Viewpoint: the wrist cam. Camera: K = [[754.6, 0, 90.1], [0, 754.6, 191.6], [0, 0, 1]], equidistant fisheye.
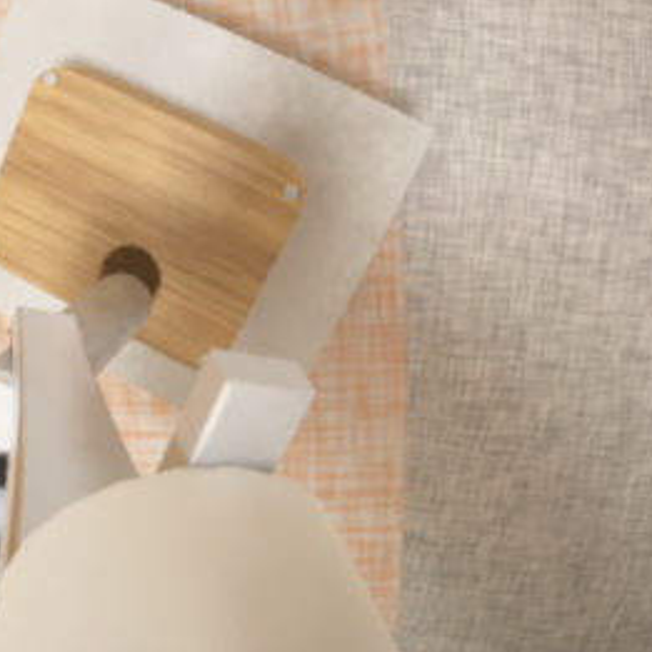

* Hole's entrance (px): [129, 276]
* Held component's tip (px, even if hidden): [124, 301]
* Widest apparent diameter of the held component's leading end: 46 px
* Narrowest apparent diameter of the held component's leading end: 44 px
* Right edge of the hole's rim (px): [159, 279]
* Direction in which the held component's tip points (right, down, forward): [0.29, -0.09, 0.95]
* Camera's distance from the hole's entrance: 25.6 cm
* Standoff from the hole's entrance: 16.1 mm
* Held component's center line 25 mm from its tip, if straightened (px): [100, 326]
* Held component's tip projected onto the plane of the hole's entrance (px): [137, 287]

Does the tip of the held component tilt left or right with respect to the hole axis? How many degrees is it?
1° left

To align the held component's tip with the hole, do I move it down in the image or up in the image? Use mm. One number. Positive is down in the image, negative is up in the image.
-3.7

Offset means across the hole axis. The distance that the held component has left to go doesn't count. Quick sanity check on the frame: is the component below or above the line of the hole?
Below

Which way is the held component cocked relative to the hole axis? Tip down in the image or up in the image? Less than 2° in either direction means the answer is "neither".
Down

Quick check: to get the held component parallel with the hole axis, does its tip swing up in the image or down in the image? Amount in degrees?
4° up
